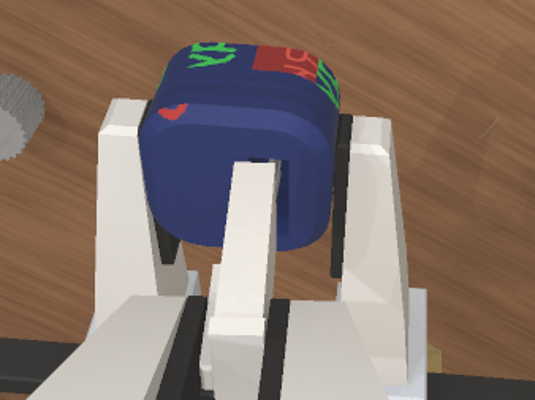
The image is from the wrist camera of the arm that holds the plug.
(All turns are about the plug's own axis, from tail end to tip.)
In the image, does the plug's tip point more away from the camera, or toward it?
away
